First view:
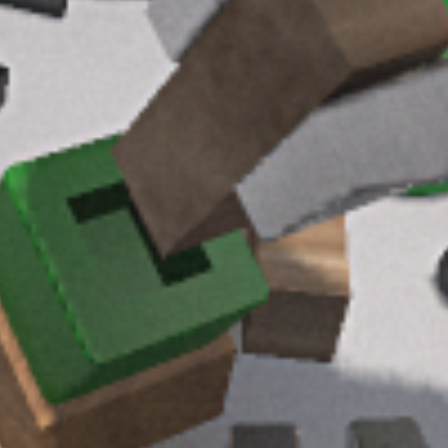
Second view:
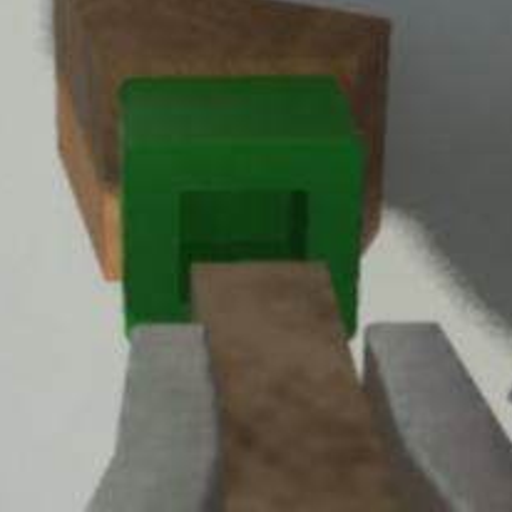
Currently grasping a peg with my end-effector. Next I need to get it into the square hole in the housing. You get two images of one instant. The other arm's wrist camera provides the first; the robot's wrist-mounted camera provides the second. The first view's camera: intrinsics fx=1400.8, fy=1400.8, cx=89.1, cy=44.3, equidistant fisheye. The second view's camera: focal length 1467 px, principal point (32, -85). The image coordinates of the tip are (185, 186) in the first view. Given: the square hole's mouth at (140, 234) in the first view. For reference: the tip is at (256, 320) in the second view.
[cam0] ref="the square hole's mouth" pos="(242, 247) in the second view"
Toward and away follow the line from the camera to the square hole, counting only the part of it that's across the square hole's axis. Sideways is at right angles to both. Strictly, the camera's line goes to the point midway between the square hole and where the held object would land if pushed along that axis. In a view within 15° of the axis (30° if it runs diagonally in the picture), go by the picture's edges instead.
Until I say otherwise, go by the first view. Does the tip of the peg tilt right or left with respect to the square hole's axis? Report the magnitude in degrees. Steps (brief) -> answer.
Tip at (185, 186)
30 mm back along its center line: (313, 52)
If it were straight, that would be at (311, 54)
The difference has a component of 0.2 px right
At about 10.82 px/mm, that's 0.2 / 10.82 = 0.0 mm
Its back end leans asin(0.0 / 30) = 0° that way
=> 0 degrees

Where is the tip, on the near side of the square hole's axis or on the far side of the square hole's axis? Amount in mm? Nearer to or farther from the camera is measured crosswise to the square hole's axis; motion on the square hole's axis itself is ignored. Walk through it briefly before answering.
The first view: tip at (185, 186), square hole at (140, 234)
The second view: tip at (256, 320), square hole at (242, 247)
Let g be the gap along the axis, d the offset away from the first view's camera, and s the offset to the right in the first view
s ≈ -0.1 mm
In the first view it looks 7.2 mm out along the axis: 0.52 g + 0.85 d = 7.2
In the second view it looks 7.2 mm out along the axis: 0.53 g - 0.83 d - 0.18 s = 7.2
Solving: g = 13.7 mm, d = 0.1 mm
=> far side, 0.1 mm

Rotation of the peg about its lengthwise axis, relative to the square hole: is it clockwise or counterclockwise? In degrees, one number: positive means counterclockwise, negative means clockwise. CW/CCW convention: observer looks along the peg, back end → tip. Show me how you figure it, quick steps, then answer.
Across its tip, its midline runs from (159, 134) to (212, 239)
Matched to the square hole, that would run from (159, 134) to (212, 239)
So it's rolled about 0°
=> 0

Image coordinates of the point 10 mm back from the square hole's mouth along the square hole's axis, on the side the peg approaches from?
(173, 200)

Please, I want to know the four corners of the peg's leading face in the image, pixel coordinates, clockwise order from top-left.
(109, 150), (207, 120), (259, 222), (162, 257)

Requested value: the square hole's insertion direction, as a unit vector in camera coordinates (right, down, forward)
[-0.33, 0.49, 0.81]

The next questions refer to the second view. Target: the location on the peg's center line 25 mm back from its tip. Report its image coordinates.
(291, 490)

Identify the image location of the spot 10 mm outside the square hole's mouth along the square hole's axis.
(253, 299)

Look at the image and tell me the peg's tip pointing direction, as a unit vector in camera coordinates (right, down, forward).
[0.03, -0.31, 0.95]

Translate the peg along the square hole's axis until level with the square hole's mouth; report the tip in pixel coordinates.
(241, 247)

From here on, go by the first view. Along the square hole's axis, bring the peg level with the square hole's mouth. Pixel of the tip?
(140, 233)

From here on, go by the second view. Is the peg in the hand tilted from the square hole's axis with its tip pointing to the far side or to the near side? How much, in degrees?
0 degrees

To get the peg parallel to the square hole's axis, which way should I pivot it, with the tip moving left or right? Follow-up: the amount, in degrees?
0 degrees
